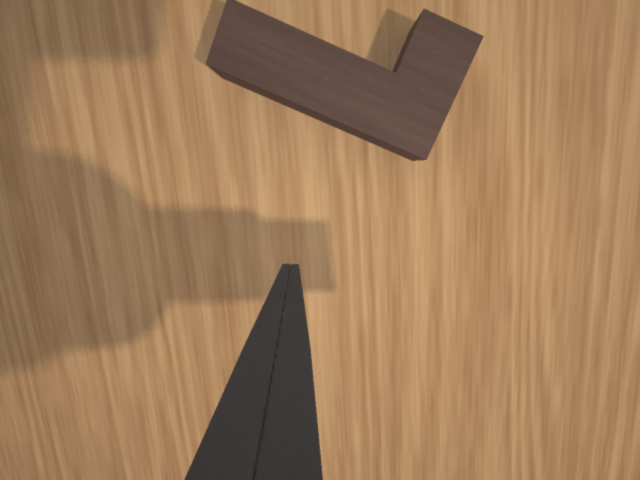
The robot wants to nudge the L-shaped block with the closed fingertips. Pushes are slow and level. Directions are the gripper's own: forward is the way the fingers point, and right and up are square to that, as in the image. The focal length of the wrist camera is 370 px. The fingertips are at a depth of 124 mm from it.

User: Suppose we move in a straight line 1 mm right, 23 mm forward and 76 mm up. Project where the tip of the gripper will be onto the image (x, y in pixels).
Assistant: [292, 10]

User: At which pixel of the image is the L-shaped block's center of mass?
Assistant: [350, 83]

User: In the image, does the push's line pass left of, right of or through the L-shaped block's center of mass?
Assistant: Left of it

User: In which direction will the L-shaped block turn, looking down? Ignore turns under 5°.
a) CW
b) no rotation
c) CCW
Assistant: a
